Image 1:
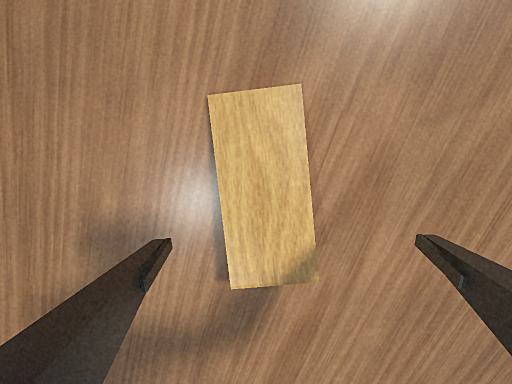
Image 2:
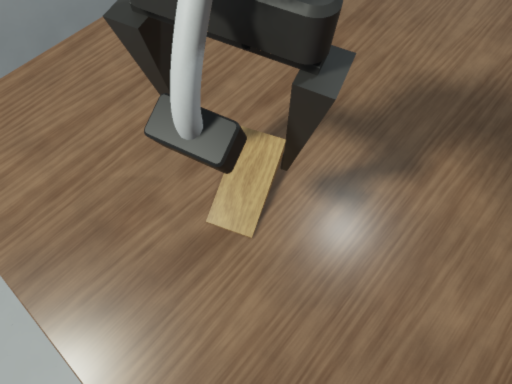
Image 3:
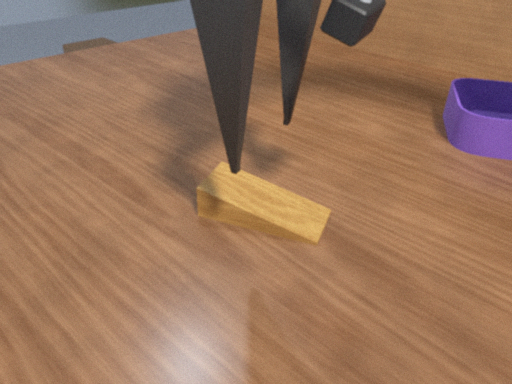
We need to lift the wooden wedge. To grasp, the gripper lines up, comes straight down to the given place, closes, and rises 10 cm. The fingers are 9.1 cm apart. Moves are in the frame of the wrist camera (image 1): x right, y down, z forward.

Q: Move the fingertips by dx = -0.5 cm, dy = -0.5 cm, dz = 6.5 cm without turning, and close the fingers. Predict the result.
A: It's held firmly, and lifts cleanly.
